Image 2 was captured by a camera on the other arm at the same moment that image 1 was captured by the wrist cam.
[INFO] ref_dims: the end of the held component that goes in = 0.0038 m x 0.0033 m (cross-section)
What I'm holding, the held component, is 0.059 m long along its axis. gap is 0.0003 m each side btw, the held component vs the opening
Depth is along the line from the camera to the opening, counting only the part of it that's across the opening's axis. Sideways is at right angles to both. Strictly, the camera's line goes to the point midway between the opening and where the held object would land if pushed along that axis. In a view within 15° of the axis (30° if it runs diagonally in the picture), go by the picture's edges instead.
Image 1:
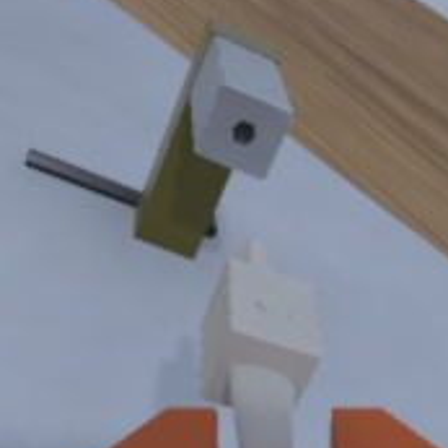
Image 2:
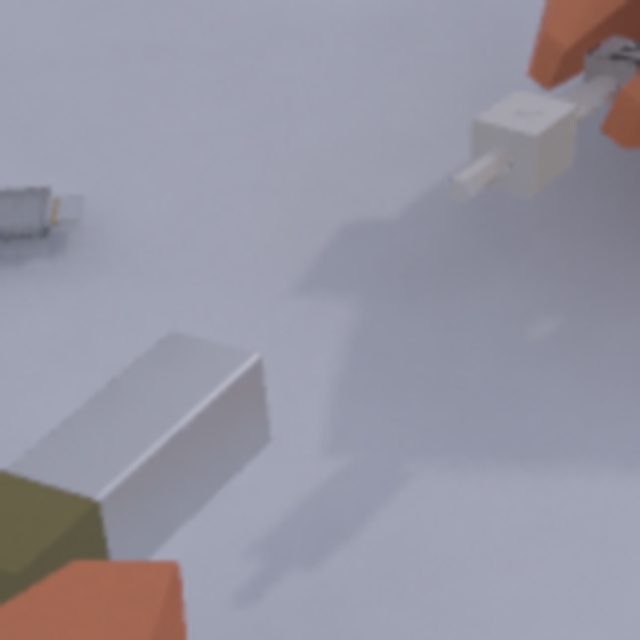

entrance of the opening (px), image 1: (244, 133)
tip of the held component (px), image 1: (252, 252)
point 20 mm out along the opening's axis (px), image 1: (252, 173)
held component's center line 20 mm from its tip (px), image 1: (258, 339)
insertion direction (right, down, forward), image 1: [-0.09, -0.59, 0.81]
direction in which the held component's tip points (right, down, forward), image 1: [-0.05, -0.64, 0.76]
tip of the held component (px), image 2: (458, 191)
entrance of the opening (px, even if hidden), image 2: (222, 386)
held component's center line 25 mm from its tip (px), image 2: (538, 132)
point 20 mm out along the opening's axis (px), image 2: (306, 311)
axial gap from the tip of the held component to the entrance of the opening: 55.6 mm
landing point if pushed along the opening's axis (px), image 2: (244, 384)
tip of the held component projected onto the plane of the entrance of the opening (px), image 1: (228, 118)

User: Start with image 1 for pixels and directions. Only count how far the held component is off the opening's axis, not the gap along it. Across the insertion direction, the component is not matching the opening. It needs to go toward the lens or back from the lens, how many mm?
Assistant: Back from the lens, 3.0 mm.

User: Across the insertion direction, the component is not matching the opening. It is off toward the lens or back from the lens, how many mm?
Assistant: Toward the lens, 3.0 mm.

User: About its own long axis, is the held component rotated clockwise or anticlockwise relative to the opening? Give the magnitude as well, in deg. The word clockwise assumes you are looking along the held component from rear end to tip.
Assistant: Hard to tell from this view: somewhere between 20° clockwise and 7° anticlockwise. A closer look or another angle would help.

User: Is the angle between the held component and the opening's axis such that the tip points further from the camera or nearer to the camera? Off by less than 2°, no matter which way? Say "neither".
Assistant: nearer

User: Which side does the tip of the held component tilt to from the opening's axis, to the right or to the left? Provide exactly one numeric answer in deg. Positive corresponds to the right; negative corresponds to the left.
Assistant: 3
